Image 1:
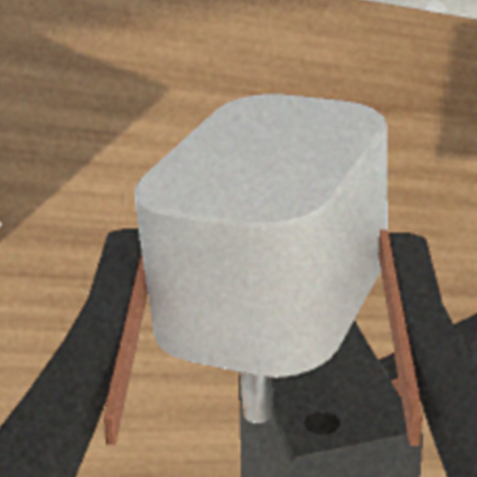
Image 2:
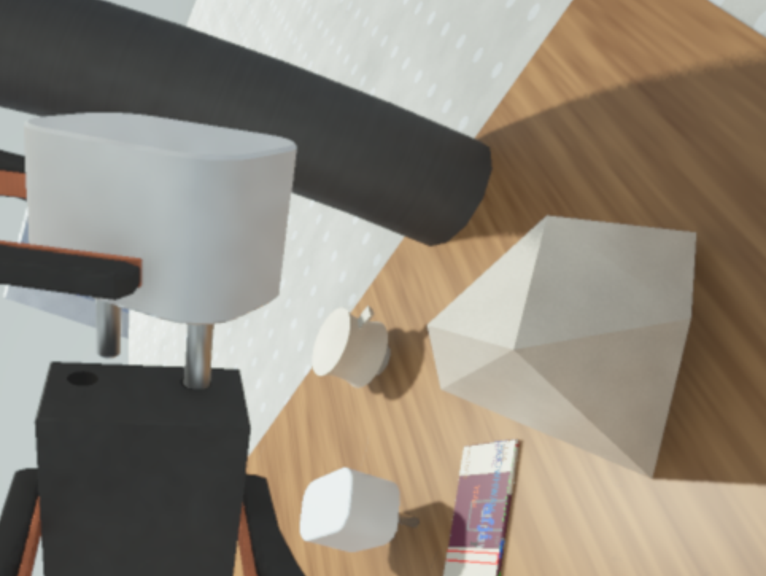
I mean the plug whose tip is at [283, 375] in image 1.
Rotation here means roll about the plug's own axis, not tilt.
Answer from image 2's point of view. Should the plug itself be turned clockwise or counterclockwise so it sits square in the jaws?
Counterclockwise
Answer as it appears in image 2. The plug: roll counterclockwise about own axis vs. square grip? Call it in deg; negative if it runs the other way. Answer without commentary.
-22
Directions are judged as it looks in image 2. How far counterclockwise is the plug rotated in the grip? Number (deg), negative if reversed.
-22
